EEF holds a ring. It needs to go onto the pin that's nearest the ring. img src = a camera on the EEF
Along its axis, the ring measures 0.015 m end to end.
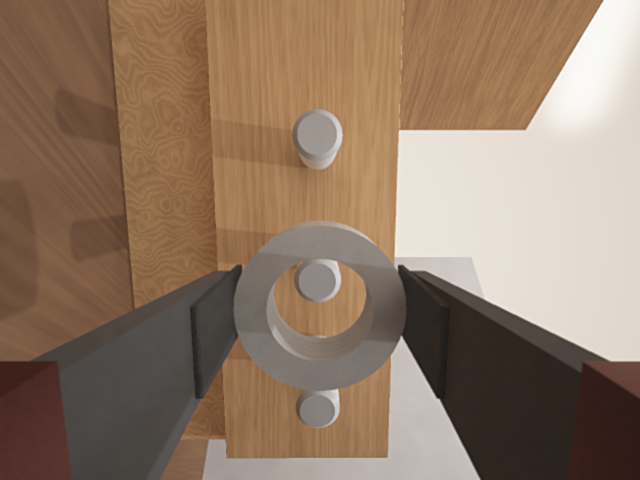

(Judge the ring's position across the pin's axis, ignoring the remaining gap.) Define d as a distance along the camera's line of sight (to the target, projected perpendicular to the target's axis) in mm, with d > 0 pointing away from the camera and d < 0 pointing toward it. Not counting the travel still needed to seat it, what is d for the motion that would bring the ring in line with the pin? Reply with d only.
2.5

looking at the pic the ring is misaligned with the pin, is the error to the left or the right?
to the right
